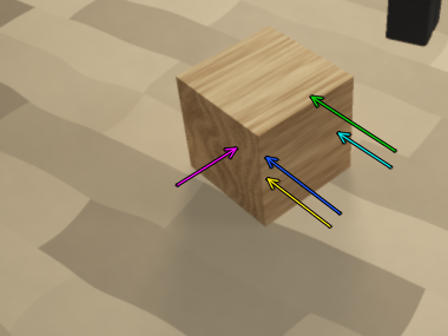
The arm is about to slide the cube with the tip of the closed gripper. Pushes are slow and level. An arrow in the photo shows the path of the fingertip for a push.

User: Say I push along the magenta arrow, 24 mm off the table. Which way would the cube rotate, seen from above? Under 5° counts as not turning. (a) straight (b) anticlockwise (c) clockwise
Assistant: a

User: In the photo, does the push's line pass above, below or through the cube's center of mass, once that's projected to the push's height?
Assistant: Through it

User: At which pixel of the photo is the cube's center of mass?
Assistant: (267, 123)

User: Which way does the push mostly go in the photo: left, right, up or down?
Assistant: right
